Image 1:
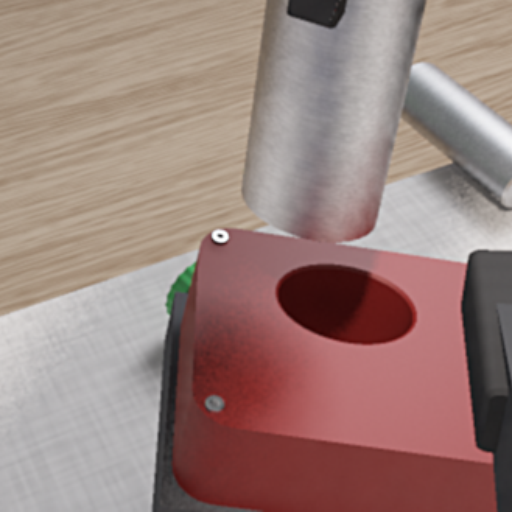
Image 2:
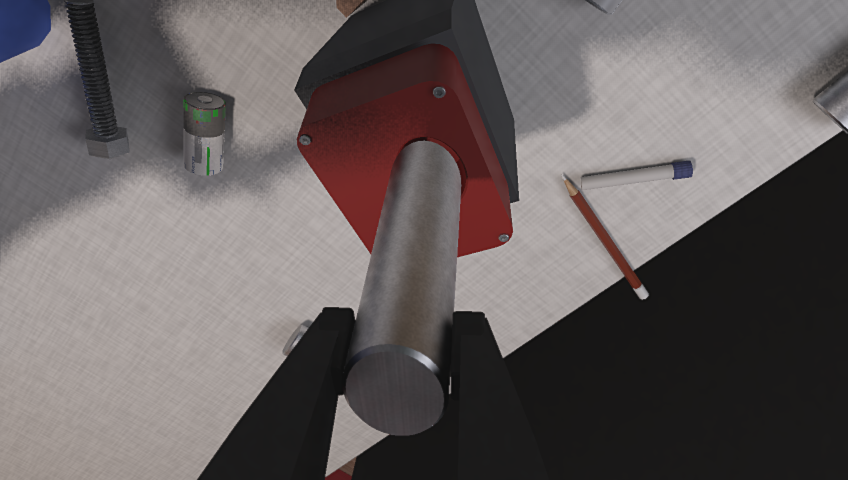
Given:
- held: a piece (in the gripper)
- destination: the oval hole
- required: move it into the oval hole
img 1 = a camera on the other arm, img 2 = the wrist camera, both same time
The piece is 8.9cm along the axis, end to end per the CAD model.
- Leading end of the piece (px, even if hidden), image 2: (425, 182)
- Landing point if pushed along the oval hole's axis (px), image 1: (285, 280)
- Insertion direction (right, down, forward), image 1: [-0.17, 0.79, 0.59]
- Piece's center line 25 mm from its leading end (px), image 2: (419, 226)
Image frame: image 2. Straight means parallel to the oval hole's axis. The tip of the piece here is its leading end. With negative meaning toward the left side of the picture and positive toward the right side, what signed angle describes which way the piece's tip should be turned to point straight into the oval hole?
-3°
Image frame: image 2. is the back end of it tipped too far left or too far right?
left
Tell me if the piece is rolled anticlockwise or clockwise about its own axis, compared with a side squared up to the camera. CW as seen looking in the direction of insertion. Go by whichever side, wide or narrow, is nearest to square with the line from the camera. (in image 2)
Anticlockwise
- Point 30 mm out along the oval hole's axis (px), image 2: (430, 223)
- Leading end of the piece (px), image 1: (308, 206)
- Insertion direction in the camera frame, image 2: [0.04, -0.70, 0.71]
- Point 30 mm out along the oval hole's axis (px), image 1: (375, 220)
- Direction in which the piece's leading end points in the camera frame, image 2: [0.08, -0.64, 0.77]
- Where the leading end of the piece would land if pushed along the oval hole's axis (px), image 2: (428, 140)
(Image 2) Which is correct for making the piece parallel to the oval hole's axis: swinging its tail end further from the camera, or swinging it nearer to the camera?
Further
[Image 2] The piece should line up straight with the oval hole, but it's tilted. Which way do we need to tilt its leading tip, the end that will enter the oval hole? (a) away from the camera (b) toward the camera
b
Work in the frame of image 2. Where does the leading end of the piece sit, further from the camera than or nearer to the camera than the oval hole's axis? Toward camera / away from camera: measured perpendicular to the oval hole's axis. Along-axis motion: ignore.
Nearer
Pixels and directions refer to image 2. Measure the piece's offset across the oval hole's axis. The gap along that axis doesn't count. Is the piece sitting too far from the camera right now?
No
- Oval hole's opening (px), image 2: (432, 174)
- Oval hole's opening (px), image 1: (346, 303)
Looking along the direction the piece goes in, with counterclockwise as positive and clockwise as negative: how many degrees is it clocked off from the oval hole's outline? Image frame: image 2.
-21°
